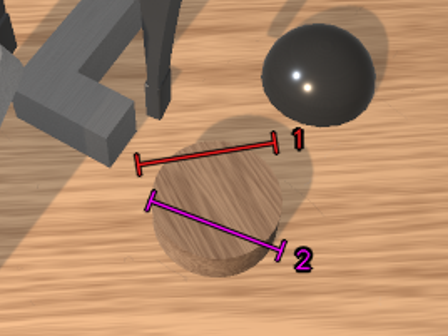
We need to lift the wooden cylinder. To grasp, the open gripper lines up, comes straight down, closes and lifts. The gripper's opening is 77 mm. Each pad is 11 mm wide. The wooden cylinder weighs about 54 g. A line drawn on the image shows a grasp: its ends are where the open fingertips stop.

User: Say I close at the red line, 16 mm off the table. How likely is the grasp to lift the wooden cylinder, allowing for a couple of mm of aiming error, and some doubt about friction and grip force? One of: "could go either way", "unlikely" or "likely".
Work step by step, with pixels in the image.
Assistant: Open fingertips: (138, 164) and (274, 142)
Way in: clear.
The fingers overlap it by 9 mm from their tips.
They only catch its edge, so the first finger pushes it aside.
Answer: unlikely
